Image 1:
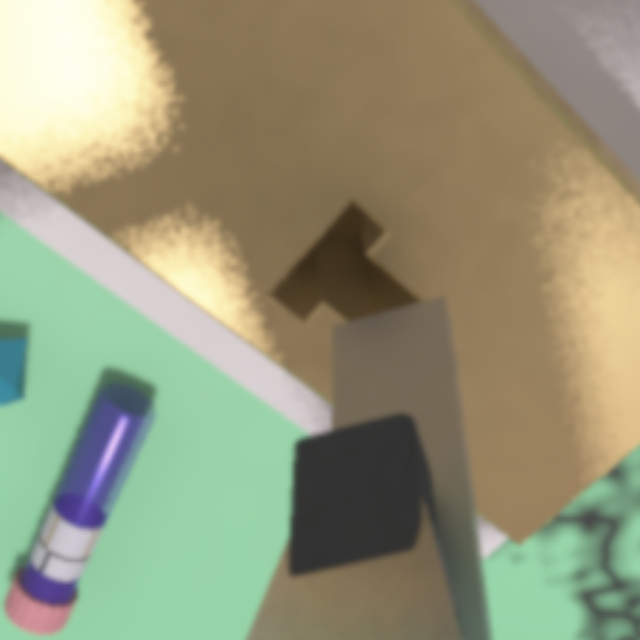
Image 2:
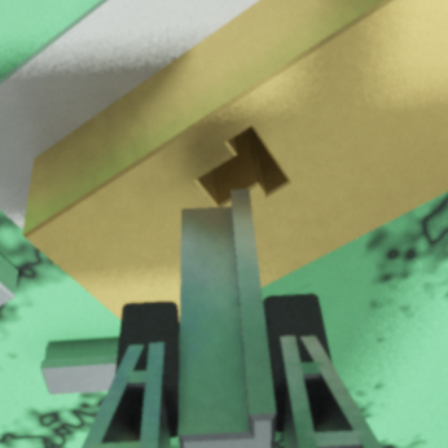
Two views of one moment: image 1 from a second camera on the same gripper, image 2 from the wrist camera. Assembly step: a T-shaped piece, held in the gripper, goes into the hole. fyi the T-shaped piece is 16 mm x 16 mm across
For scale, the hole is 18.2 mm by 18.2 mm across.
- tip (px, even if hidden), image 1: (403, 356)
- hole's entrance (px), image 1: (357, 290)
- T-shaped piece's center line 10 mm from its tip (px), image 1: (405, 395)
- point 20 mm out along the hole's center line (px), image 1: (369, 354)
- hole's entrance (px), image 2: (238, 175)
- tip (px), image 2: (216, 218)
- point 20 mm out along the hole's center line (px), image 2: (247, 227)
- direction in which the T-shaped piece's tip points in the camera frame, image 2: [-0.03, -0.72, 0.70]
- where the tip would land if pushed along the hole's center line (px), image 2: (212, 191)
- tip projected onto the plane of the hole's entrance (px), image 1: (395, 321)
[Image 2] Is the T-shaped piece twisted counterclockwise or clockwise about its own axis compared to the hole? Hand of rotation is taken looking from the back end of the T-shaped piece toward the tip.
clockwise
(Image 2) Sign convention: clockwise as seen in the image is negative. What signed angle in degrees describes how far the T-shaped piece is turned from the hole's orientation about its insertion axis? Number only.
-31
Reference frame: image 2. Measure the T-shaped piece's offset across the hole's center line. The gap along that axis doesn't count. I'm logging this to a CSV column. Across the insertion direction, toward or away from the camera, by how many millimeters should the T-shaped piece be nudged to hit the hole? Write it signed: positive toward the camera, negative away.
3.3
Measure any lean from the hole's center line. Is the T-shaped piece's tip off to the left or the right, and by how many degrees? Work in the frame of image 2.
The right, 2°
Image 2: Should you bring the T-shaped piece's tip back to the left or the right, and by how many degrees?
The left, 2°
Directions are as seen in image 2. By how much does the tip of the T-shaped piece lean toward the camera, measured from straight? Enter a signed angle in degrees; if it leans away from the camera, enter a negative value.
-5°
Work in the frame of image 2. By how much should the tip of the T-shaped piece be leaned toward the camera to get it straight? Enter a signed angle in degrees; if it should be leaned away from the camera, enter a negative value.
5°
